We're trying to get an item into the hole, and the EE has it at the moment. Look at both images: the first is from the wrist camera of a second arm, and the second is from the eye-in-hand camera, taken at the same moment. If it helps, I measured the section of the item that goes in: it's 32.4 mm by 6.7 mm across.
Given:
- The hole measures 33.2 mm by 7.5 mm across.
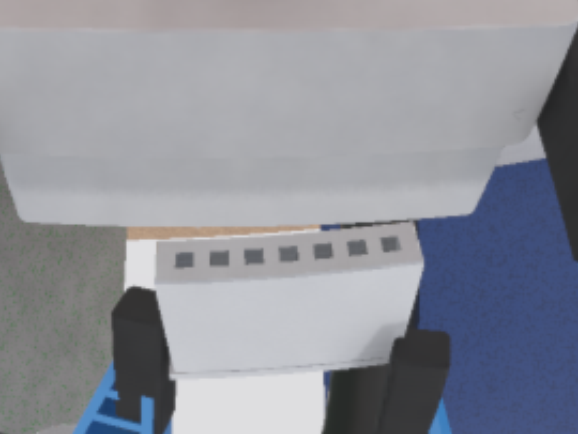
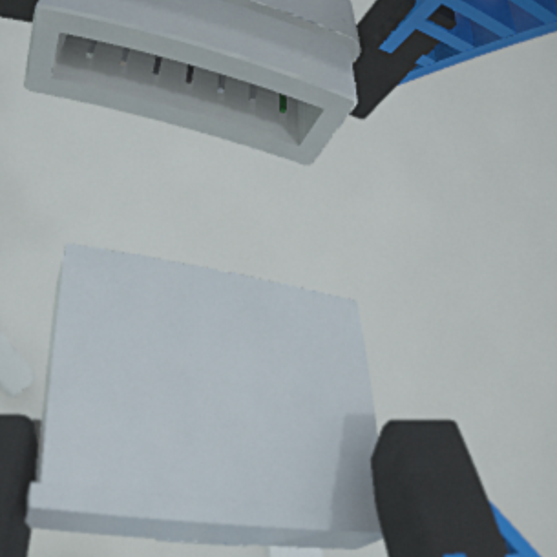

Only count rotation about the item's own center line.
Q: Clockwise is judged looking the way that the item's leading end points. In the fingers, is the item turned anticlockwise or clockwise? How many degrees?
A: 16° clockwise

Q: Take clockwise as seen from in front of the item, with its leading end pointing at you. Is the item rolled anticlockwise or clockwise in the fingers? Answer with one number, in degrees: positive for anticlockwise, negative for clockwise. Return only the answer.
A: 16

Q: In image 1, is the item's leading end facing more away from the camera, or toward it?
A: Toward
